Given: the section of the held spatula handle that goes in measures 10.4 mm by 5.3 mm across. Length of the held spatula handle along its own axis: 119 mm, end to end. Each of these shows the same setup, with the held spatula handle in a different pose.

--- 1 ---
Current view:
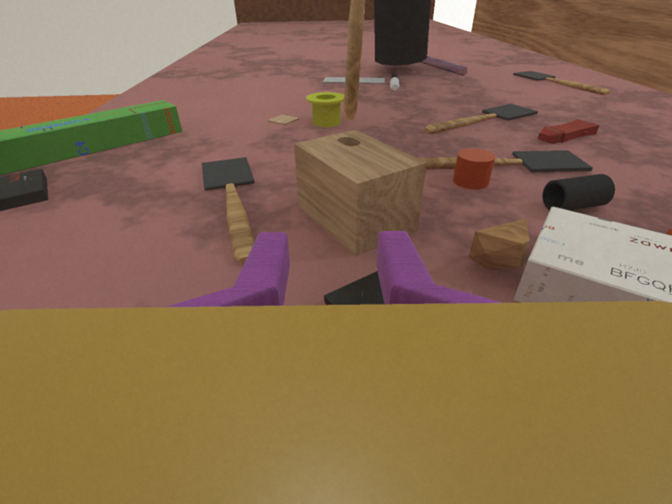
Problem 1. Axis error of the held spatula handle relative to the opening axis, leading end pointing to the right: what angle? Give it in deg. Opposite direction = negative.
-4
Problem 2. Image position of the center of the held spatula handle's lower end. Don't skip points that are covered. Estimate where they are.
[349, 118]
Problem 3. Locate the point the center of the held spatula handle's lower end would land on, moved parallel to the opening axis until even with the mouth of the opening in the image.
[349, 141]
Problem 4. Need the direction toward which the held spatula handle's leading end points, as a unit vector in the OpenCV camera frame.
[-0.05, 0.83, 0.55]

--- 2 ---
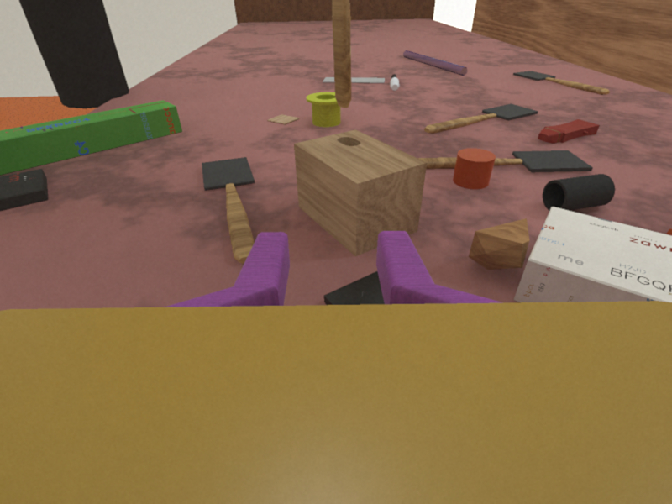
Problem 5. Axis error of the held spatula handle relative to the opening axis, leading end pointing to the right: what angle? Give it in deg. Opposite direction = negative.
1
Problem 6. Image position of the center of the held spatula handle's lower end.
[343, 106]
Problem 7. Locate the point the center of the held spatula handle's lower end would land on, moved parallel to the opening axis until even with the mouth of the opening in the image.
[343, 131]
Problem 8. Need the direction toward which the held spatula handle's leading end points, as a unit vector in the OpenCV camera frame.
[0.04, 0.79, 0.61]

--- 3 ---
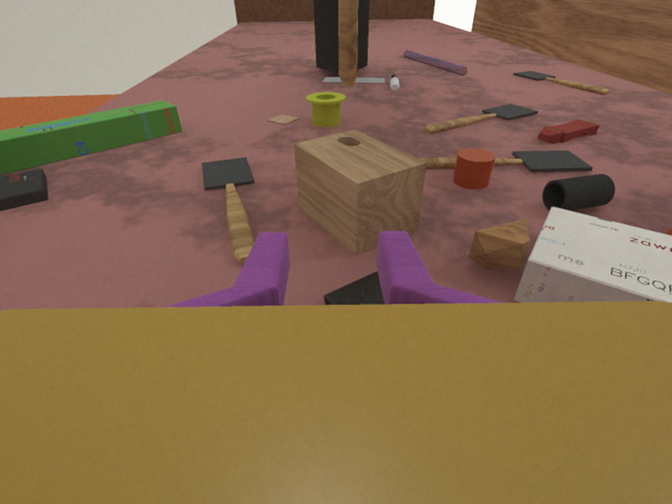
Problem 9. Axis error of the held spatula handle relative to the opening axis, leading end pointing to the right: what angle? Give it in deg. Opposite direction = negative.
0
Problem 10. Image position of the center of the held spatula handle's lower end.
[347, 85]
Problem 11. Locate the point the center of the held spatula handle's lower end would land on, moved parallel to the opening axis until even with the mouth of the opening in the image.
[347, 140]
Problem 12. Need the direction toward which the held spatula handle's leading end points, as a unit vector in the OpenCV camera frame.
[0.02, 0.81, 0.59]

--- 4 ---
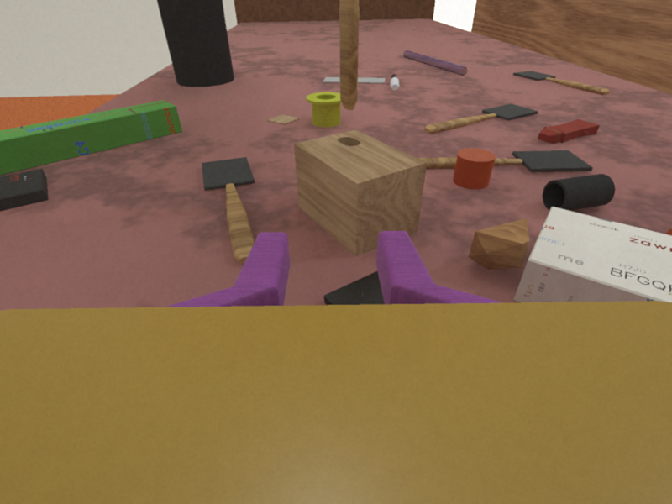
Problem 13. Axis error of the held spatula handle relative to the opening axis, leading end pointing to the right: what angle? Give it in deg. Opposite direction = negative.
0
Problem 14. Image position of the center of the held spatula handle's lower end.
[348, 108]
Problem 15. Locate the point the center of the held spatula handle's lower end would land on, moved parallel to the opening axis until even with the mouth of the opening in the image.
[348, 141]
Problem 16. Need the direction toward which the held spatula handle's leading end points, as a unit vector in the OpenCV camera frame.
[0.02, 0.81, 0.59]

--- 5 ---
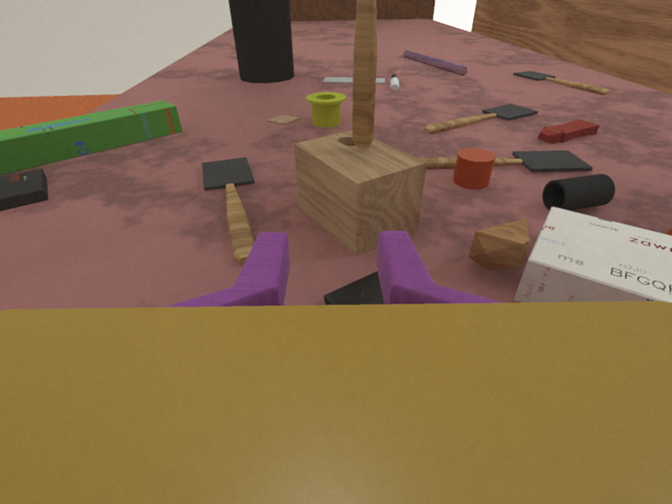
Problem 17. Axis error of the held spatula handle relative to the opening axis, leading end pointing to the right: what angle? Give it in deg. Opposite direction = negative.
0
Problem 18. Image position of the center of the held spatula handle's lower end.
[362, 147]
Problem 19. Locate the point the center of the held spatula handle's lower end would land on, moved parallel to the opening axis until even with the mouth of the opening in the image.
[362, 150]
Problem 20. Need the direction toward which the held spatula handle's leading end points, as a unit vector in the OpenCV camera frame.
[0.01, 0.81, 0.59]

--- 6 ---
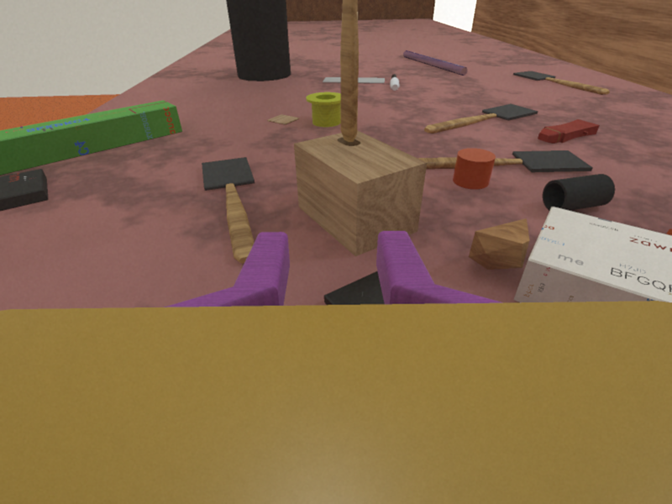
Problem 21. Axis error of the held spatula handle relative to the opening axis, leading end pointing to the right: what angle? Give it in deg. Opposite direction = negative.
0
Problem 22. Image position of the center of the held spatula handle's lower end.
[348, 140]
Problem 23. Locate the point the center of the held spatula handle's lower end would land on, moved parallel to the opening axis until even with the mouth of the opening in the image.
[348, 141]
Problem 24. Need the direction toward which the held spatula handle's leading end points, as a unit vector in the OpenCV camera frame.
[0.01, 0.81, 0.59]

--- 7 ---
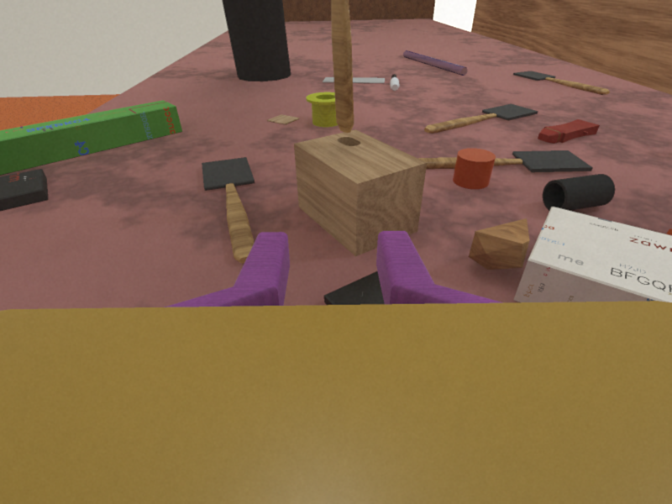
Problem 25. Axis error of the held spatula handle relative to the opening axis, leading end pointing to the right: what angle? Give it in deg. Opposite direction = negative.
3
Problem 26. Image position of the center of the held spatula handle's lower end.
[345, 130]
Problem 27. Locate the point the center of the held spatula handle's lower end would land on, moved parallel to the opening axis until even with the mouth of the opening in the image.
[345, 143]
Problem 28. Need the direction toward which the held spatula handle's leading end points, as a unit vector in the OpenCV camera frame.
[0.06, 0.79, 0.61]

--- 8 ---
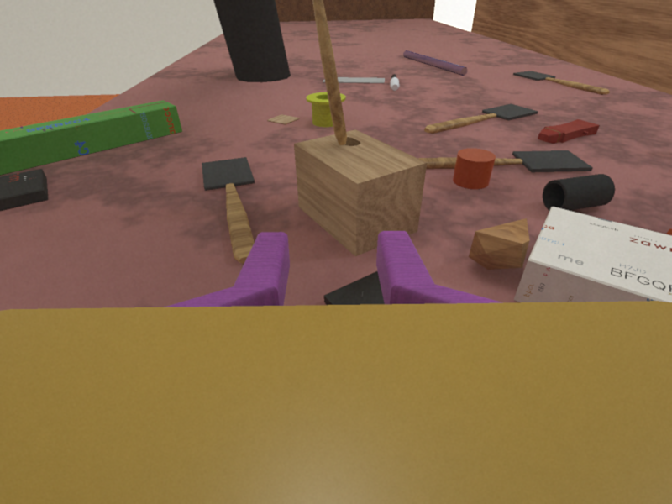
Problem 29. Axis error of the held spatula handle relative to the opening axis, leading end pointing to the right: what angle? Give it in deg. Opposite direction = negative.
10
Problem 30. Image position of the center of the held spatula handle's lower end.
[342, 143]
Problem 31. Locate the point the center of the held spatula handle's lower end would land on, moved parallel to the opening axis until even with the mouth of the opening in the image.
[342, 144]
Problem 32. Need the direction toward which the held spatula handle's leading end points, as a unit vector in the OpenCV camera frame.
[0.18, 0.83, 0.53]
